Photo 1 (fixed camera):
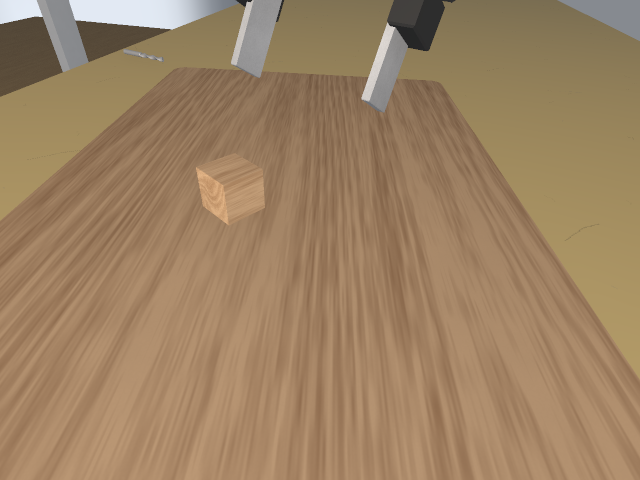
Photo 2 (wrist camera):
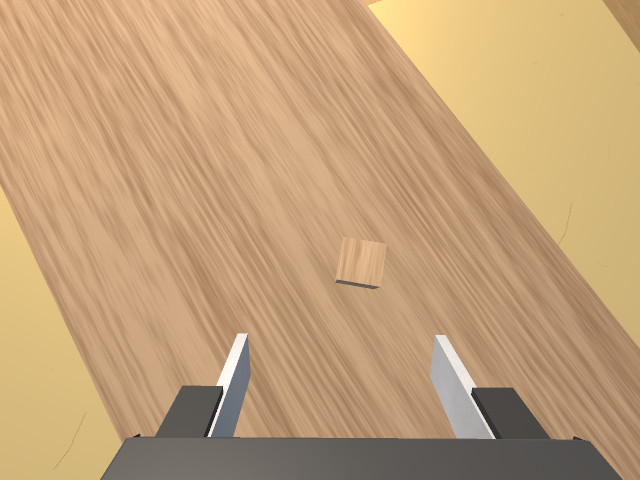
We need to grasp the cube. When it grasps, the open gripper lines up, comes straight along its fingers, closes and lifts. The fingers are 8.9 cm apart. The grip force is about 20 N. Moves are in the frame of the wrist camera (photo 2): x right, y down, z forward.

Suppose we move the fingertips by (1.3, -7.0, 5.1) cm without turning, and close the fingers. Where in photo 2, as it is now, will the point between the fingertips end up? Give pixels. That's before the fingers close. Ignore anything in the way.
(355, 218)

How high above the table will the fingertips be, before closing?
2.9 cm

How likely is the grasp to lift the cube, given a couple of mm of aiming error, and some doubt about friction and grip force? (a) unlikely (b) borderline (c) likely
a

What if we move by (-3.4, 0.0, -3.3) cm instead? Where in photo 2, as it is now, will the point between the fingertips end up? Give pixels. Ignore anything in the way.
(257, 384)

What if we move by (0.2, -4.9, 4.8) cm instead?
(338, 251)

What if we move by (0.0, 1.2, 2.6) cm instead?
(337, 360)

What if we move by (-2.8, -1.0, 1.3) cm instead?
(285, 327)
